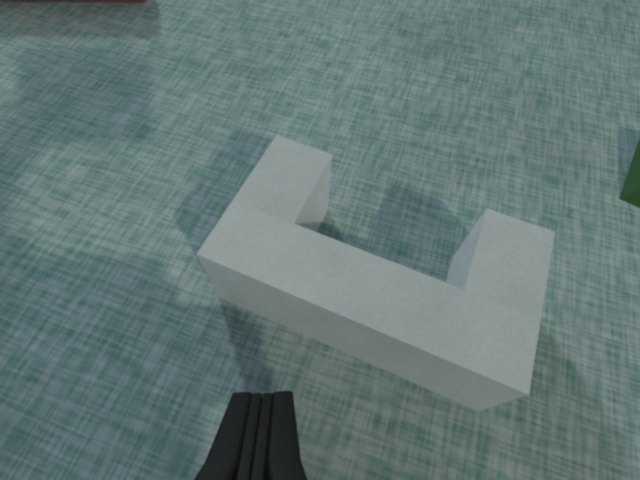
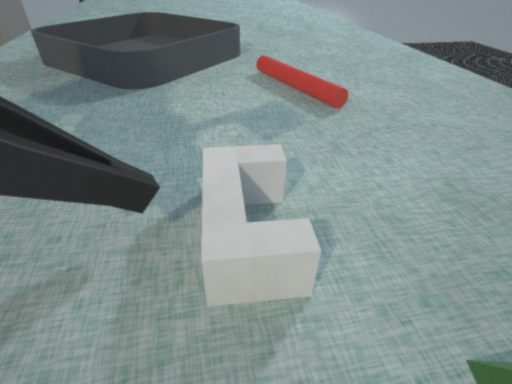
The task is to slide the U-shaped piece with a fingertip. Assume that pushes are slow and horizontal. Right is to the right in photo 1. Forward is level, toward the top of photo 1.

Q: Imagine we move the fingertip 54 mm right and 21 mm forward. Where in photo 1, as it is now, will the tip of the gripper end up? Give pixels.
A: (475, 335)

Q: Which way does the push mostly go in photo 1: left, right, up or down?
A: right

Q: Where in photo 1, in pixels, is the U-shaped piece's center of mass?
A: (367, 280)

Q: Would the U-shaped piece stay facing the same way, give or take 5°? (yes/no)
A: no
